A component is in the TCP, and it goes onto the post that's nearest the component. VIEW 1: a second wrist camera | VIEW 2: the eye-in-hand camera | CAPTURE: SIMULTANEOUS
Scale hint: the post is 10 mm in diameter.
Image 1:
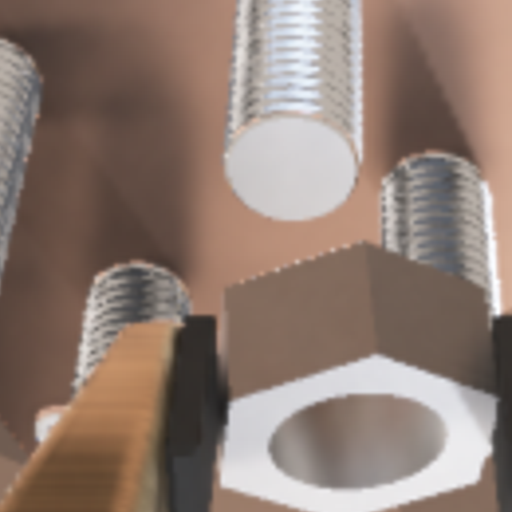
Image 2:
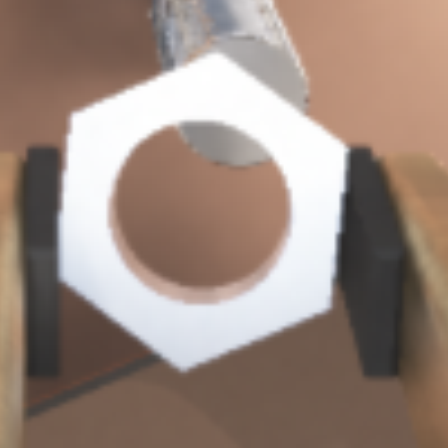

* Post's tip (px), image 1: (292, 170)
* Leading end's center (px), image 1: (346, 327)
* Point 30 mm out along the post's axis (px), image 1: (280, 479)
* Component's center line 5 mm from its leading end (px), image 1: (353, 394)
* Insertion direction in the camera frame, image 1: [0.00, -0.60, 0.80]
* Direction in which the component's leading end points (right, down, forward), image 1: [-0.09, -0.76, 0.64]
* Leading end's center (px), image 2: (202, 200)
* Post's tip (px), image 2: (240, 102)
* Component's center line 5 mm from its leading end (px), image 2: (200, 207)
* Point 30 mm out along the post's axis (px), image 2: (284, 239)
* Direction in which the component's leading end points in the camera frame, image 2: [0.09, 0.06, 0.99]
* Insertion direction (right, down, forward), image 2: [0.00, -0.17, 0.98]
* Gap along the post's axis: 18.3 mm
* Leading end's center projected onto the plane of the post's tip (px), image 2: (184, 122)
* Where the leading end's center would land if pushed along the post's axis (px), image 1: (347, 154)

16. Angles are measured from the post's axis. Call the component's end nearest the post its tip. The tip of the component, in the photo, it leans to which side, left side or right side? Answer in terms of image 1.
left

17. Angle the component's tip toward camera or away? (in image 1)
away

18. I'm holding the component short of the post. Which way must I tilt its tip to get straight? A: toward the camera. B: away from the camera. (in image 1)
B

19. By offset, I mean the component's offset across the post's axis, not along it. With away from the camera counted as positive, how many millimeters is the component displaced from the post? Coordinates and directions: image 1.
-1.5 mm

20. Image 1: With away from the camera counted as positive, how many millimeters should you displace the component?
1.5 mm

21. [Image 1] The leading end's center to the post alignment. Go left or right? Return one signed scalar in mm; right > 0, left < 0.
-3.8

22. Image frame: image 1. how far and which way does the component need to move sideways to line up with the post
3.8 mm left

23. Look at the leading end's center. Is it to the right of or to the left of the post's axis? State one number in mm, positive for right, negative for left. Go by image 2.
-4.1

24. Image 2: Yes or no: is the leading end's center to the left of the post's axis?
Yes

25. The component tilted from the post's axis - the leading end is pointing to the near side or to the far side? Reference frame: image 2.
Far side

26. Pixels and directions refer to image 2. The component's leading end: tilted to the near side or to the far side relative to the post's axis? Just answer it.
Far side
